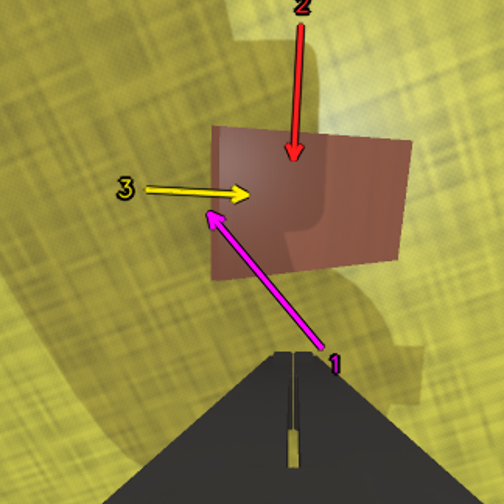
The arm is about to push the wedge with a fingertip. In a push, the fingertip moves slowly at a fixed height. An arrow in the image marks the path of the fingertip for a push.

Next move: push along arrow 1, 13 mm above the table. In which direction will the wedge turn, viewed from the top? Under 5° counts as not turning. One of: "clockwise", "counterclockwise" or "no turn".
clockwise
